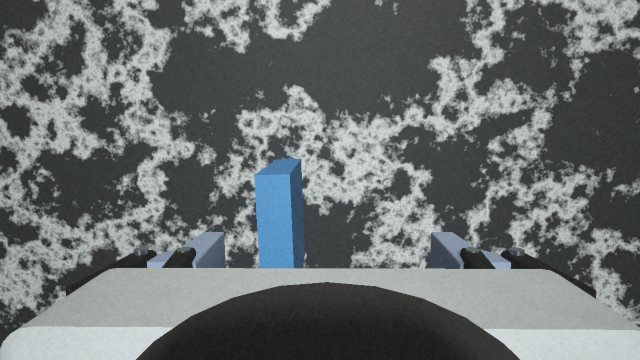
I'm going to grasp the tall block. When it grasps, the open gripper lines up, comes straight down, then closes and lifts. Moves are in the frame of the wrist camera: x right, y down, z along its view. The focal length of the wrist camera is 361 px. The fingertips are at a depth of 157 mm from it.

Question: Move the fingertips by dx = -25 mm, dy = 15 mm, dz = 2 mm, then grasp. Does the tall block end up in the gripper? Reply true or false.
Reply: false

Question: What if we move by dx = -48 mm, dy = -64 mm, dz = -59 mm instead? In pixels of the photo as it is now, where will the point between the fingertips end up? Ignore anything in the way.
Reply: (154, 58)

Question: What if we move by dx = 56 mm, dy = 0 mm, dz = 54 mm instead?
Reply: (421, 235)
